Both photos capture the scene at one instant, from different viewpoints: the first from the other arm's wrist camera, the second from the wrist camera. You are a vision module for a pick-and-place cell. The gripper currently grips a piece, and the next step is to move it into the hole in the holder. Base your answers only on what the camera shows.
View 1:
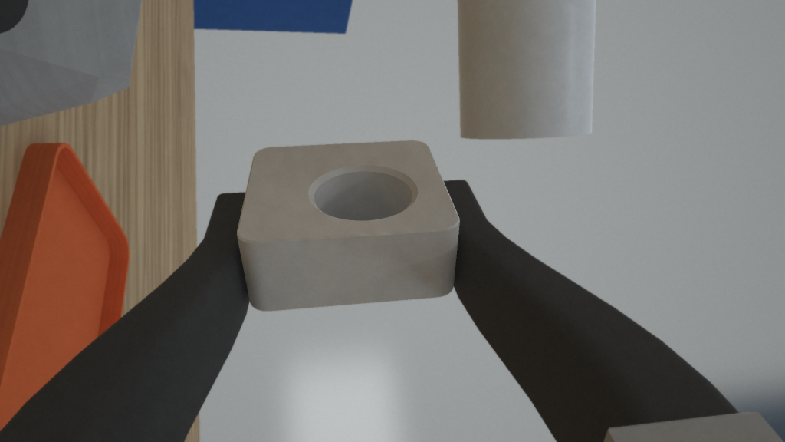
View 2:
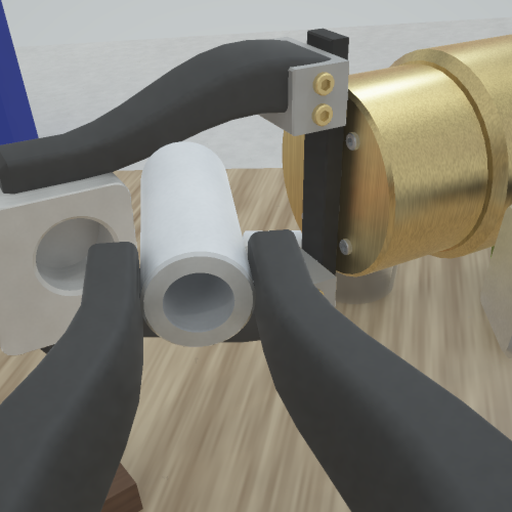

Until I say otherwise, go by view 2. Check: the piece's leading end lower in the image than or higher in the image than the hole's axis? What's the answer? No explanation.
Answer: Higher
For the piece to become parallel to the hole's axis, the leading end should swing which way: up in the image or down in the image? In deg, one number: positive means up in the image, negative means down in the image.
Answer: -1
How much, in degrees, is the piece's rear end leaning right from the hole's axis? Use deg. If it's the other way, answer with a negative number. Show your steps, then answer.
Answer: Leading end at [184, 182]
30 mm back along its center line: [192, 251]
If it were straight, that would be at [251, 240]
The difference has a component of 55.4 px left
At about 5.05 px/mm, that's 55.4 / 5.05 = 11.0 mm
Its rear end leans asin(11.0 / 30) = 22° that way, so its leading end points right
Answer: -22
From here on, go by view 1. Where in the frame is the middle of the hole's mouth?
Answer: [363, 190]
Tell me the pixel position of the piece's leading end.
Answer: [523, 134]
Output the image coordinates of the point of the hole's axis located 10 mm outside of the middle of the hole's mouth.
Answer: [362, 144]
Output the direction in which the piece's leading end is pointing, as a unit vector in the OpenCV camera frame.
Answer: [0.05, 0.98, 0.21]
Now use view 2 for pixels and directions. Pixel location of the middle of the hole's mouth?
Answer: [77, 257]
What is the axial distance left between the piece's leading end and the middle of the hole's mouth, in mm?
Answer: 20.3 mm
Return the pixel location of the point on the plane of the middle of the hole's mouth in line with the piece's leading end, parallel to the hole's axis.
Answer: [149, 152]
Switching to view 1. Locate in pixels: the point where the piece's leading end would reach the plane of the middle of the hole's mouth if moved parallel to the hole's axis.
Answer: [506, 245]
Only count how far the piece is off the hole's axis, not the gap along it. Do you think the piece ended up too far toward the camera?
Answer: Yes
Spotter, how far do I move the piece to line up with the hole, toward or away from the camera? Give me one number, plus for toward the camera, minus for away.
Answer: -15.8 mm
